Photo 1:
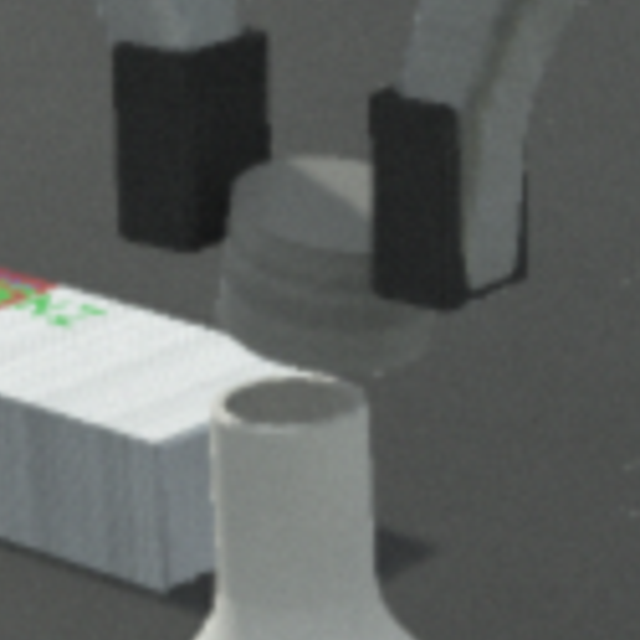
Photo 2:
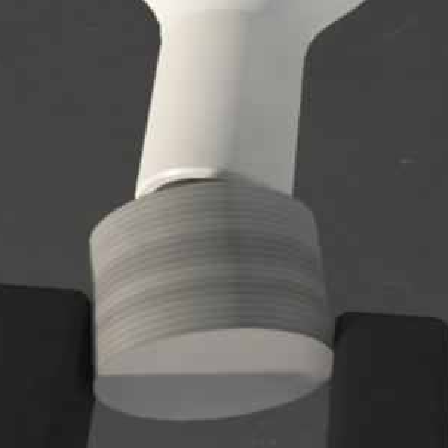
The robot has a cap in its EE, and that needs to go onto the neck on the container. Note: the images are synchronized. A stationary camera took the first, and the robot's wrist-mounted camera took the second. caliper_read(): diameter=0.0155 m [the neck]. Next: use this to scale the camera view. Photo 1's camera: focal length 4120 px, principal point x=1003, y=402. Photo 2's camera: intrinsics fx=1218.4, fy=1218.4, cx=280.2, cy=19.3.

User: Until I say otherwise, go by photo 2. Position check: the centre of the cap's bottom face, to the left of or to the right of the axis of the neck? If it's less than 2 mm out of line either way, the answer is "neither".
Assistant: neither

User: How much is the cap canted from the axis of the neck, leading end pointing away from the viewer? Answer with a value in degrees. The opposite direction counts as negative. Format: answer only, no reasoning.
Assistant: 2

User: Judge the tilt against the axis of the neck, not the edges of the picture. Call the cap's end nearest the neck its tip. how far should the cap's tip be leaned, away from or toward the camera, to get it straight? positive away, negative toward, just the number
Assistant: -2°

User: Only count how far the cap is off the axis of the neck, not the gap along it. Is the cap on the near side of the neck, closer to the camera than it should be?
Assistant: Yes

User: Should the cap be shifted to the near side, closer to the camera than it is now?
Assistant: No

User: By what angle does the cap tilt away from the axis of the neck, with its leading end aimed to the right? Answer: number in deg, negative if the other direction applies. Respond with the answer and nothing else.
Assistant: -11

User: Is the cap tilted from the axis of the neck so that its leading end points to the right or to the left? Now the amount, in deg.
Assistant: 11° left
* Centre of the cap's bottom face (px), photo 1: x=323, y=326
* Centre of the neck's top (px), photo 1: x=288, y=400
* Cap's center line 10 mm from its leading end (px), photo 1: x=335, y=236
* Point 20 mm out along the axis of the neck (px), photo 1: x=278, y=207
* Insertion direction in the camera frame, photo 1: [-0.02, 0.93, 0.36]
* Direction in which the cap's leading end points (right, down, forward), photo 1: [-0.19, 0.88, 0.44]
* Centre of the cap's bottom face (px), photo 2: x=203, y=236
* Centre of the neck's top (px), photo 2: x=212, y=208
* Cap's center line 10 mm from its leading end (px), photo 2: x=212, y=339
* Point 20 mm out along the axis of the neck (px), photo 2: x=187, y=408
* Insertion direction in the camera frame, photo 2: [0.08, -0.81, 0.59]
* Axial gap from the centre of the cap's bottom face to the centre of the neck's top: 5.9 mm
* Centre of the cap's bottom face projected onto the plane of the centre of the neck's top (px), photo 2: x=210, y=180
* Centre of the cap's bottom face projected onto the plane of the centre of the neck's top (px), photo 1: x=326, y=382

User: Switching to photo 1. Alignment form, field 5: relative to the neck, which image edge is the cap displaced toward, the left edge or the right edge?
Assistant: Right edge

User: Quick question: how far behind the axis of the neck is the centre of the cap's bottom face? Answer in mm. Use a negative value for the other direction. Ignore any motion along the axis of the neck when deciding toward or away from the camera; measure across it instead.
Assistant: 4.5

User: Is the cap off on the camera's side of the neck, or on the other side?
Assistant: the other side
